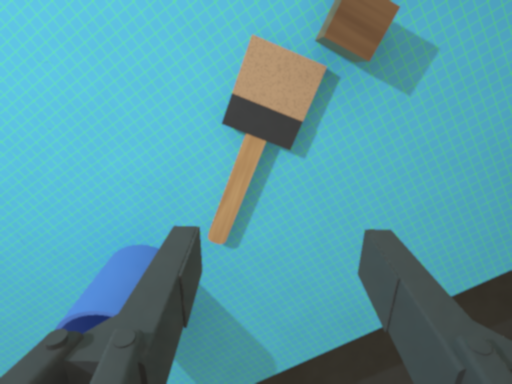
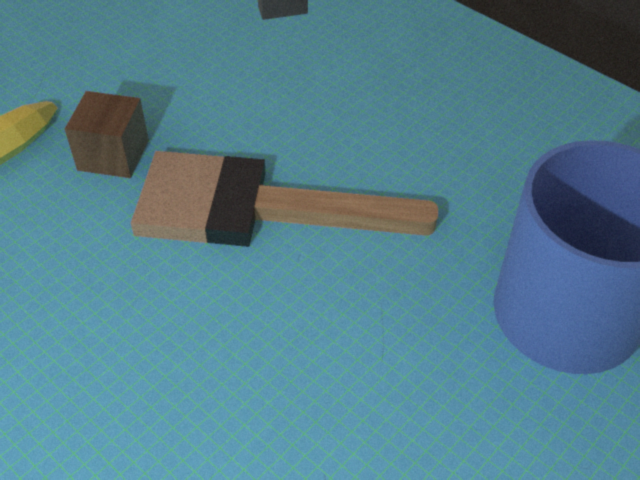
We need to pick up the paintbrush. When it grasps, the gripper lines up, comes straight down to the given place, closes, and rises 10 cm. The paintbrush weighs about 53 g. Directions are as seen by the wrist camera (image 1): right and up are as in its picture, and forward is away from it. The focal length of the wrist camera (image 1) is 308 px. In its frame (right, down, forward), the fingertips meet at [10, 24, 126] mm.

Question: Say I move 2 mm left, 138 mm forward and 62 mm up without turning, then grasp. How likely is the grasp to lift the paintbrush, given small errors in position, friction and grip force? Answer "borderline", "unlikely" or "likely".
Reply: borderline
